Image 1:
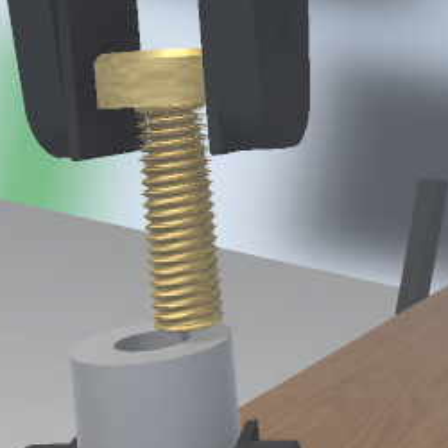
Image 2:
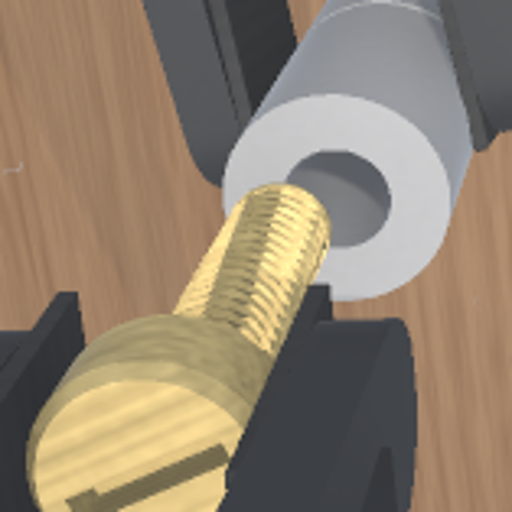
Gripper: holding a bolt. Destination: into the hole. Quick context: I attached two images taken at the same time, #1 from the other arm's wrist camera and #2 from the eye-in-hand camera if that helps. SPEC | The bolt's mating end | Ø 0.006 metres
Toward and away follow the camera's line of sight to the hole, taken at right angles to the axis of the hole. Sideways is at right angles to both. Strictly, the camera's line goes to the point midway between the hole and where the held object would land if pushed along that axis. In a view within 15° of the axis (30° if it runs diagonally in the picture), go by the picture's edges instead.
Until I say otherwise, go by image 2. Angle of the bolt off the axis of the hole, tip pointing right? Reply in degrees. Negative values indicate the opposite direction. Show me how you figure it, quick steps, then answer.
Tip at (282,226)
20 mm back along its center line: (172,435)
If it were straight, that would be at (172,437)
The difference has a component of 1.3 px left
At about 21.61 px/mm, that's 1.3 / 21.61 = 0.1 mm
Its back end leans asin(0.1 / 20) = 0° that way
Final answer: 0
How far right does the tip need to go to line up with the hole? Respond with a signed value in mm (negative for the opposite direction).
2.1
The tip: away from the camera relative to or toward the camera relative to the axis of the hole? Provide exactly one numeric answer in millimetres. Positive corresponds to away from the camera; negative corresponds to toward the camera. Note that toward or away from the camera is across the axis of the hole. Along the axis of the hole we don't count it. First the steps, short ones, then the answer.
Image 2: tip at (282,226), hole at (336,199)
Image 1: tip at (189,323), hole at (152,340)
Let g be the gap along the axis, d the offset away from image 2's camera, and s the offset to the right in image 2
s ≈ -2.1 mm
In image 2 it looks 2.6 mm out along the axis: 0.5 g + 0.86 d + 0.02 s = 2.6
In image 1 it looks 1.0 mm out along the axis: 0.97 g + 0.12 d + 0.22 s = 1.0
Solving: g = 1.2 mm, d = 2.4 mm
Final answer: 2.4
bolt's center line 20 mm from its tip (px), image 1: (169,91)
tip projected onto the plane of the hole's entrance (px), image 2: (287,216)
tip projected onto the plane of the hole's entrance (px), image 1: (190,336)
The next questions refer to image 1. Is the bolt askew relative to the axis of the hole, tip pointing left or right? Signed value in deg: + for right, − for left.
0
